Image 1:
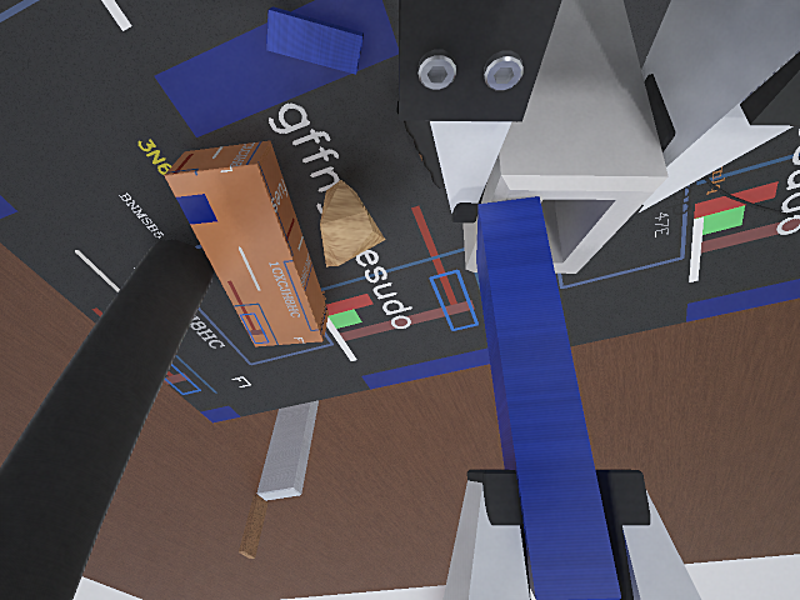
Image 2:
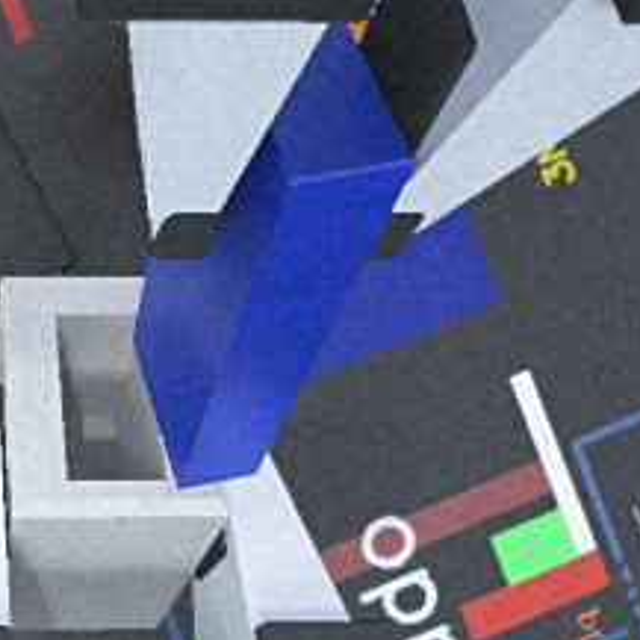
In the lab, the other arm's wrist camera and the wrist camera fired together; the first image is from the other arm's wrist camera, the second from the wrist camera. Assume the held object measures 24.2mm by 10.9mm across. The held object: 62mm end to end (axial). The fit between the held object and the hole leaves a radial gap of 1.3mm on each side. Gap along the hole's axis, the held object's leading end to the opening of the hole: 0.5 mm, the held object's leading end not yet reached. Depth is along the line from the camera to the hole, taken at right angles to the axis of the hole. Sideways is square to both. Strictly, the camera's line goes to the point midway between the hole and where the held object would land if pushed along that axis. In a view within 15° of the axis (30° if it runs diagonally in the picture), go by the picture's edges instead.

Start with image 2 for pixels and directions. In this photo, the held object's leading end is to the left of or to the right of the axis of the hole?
Right
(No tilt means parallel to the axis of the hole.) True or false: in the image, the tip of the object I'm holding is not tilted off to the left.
True
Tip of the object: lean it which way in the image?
Left
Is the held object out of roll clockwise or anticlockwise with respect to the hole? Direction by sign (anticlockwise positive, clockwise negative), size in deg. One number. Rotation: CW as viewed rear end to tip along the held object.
9
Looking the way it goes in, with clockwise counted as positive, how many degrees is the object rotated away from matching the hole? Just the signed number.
-9
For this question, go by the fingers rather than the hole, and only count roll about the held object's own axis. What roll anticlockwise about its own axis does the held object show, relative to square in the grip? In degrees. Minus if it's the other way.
9
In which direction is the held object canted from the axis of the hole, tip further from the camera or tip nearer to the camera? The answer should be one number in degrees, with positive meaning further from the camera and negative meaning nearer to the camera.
1
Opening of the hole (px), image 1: (554, 235)
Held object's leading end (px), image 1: (503, 231)
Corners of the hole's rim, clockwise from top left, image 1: (543, 199), (616, 199), (563, 262), (507, 262)
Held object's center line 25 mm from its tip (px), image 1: (523, 349)
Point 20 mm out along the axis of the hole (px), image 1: (567, 325)
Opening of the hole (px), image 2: (108, 394)
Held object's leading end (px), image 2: (191, 406)
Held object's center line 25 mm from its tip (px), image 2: (225, 305)
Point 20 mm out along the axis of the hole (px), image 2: (132, 314)
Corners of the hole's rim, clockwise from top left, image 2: (54, 314), (146, 314), (166, 480), (66, 481)
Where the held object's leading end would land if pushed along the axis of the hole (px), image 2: (190, 407)
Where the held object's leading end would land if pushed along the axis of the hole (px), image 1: (503, 229)
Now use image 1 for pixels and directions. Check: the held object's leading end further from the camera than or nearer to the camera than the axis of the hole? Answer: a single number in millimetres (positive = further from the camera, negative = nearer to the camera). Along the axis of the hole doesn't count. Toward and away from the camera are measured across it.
-6.0
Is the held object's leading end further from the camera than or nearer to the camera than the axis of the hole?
Nearer
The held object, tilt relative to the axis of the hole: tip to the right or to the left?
Left
